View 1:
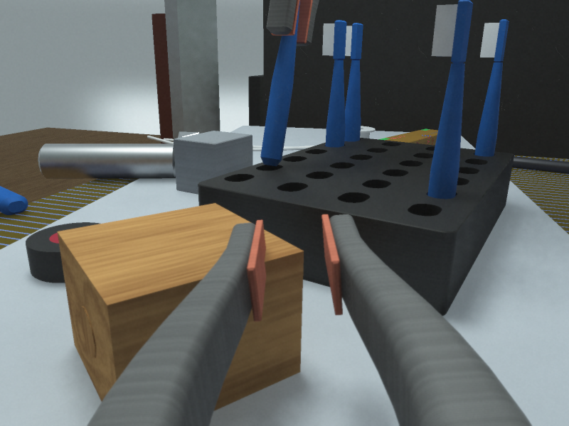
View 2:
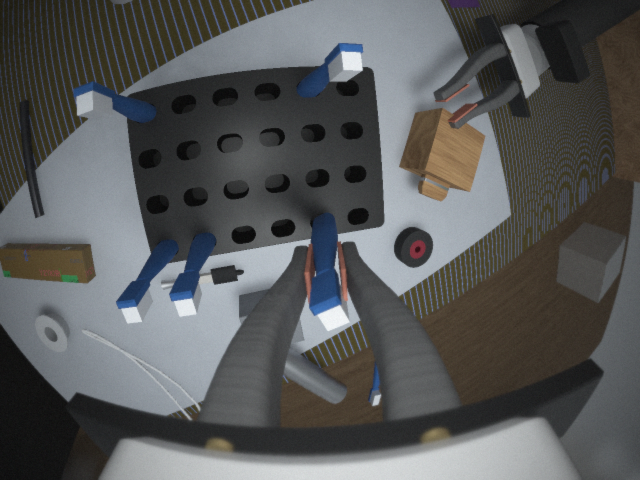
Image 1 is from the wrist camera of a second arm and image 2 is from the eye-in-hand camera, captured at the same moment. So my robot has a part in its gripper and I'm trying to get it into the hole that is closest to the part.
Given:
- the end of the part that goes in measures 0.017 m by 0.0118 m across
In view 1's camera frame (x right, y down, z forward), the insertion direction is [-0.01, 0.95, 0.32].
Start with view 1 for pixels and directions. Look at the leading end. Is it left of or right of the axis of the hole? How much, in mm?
0.4 mm right
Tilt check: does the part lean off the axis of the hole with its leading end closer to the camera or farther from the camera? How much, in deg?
13° closer
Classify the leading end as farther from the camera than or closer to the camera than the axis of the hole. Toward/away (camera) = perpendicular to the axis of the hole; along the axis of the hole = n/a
closer
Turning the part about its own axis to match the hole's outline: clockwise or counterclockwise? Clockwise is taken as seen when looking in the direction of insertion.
clockwise
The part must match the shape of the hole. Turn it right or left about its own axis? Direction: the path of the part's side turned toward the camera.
left
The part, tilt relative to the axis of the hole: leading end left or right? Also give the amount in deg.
8° left
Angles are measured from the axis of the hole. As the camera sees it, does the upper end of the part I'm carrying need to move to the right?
No
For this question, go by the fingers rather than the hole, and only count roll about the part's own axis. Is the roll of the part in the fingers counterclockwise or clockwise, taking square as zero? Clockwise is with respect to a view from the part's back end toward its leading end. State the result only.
counterclockwise
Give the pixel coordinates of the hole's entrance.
(269,167)
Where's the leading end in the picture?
(270,165)
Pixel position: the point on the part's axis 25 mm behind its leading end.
(276,122)
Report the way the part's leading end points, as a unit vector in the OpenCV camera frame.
[-0.15, 0.98, 0.09]
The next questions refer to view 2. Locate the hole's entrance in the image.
(321,222)
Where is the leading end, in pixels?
(324,220)
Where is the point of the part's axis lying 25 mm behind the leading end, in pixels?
(324,229)
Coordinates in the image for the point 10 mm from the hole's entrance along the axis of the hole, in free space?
(325,225)
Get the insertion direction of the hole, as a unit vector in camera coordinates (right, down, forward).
[-0.25, -0.28, 0.93]
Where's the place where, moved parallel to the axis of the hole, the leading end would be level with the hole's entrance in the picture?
(323,220)
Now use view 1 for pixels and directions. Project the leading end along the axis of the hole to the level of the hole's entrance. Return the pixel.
(270,168)
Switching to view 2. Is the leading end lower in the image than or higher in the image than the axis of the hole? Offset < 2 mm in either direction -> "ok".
ok
